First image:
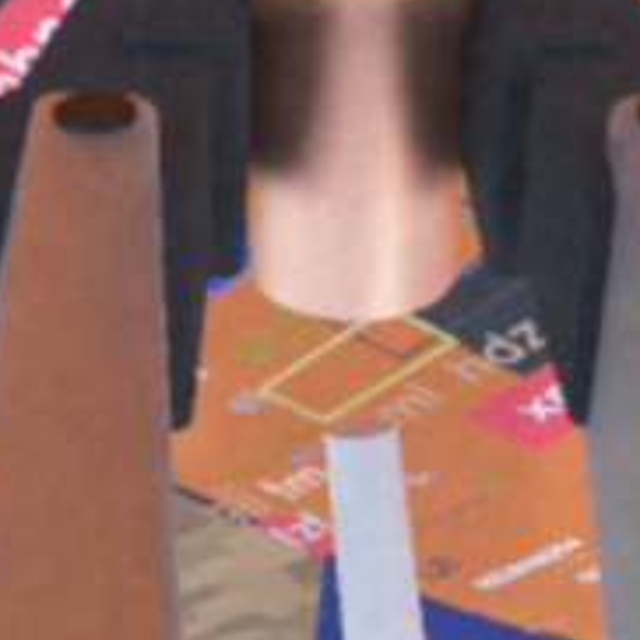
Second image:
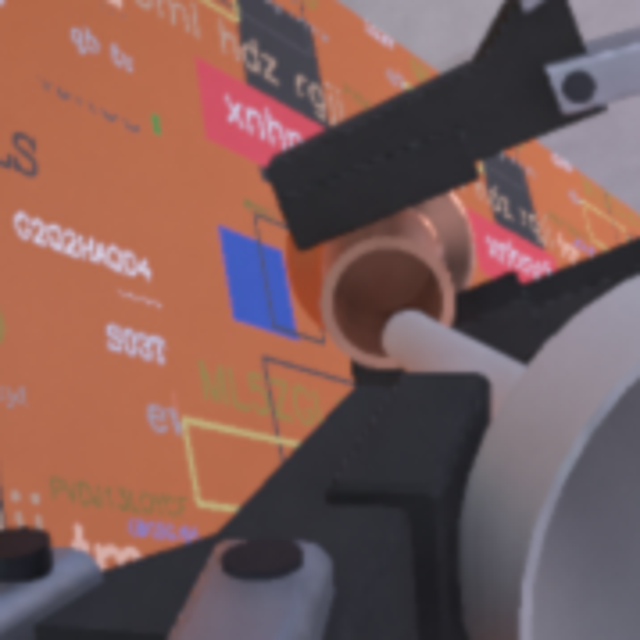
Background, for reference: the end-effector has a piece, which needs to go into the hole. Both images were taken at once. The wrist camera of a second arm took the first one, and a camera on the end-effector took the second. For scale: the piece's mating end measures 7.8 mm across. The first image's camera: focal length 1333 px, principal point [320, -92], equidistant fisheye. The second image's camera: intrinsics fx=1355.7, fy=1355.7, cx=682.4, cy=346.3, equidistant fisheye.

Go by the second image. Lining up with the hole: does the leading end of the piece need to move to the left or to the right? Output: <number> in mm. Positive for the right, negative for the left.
-2
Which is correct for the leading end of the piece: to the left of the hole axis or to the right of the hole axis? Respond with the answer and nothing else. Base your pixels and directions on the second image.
Right
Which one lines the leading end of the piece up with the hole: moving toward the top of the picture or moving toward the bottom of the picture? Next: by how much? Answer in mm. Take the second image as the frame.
0 mm
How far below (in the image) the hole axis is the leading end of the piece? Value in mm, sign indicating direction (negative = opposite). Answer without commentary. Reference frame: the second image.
0
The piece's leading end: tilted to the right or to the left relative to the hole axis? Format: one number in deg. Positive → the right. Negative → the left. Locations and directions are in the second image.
-18.6
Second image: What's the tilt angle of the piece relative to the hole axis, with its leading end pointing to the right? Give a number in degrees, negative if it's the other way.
-18.6
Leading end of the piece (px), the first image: [360, 428]
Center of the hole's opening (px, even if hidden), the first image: [352, 267]
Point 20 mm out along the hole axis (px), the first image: [347, 455]
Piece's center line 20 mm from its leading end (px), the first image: [382, 624]
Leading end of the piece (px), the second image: [408, 337]
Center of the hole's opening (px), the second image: [387, 303]
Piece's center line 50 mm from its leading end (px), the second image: [629, 474]
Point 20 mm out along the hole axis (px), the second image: [394, 344]
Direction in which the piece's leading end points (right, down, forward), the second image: [-0.54, -0.23, 0.81]
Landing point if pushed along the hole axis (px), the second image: [401, 305]
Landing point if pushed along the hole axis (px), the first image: [365, 276]
